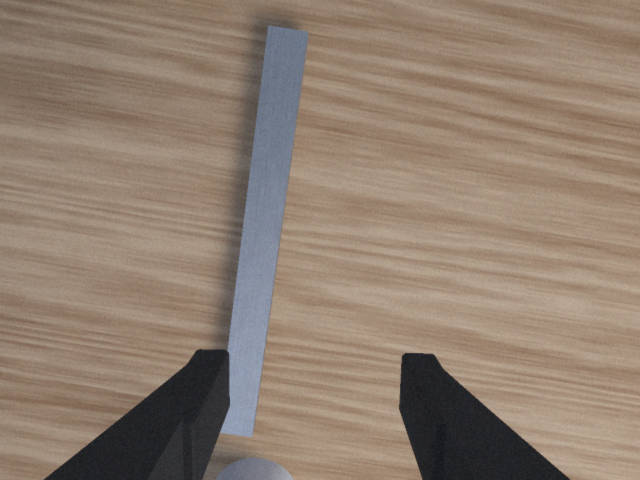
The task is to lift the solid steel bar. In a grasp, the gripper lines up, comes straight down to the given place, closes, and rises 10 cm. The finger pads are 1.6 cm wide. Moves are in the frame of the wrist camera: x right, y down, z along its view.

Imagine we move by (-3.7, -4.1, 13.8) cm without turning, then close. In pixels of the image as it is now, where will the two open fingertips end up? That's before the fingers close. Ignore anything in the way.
(213, 241) and (298, 242)

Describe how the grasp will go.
It's held firmly, and lifts cleanly.

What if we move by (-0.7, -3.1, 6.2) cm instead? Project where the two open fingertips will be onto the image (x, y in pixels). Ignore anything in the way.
(241, 264) and (358, 266)

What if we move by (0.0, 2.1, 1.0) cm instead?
(235, 436) and (393, 439)

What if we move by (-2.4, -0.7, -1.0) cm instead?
(138, 365) and (321, 368)

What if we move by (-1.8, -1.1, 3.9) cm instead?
(202, 320) and (334, 323)

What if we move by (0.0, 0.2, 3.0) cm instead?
(246, 359) and (385, 361)

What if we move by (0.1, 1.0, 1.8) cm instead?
(242, 391) and (392, 394)

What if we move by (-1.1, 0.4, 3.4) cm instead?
(219, 363) and (355, 366)

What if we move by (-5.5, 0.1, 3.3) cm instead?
(100, 356) and (237, 358)
